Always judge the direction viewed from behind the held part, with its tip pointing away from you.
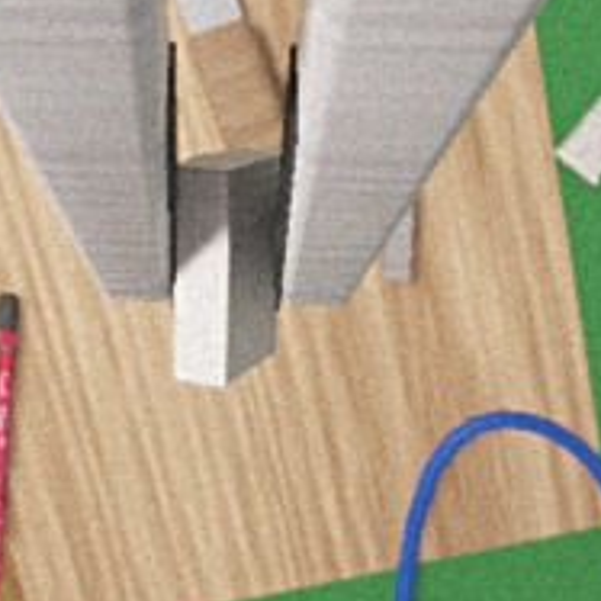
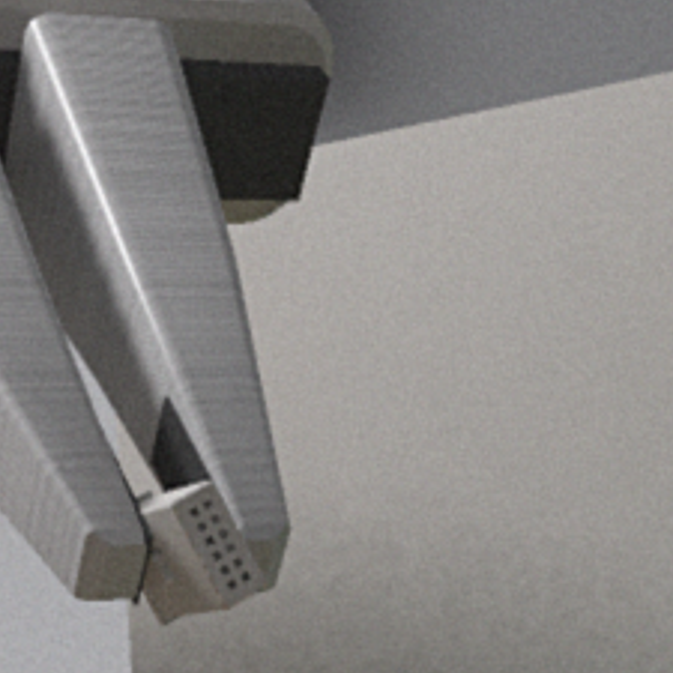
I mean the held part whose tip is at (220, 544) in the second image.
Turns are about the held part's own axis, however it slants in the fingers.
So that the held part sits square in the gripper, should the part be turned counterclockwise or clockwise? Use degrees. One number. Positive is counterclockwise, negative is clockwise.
26
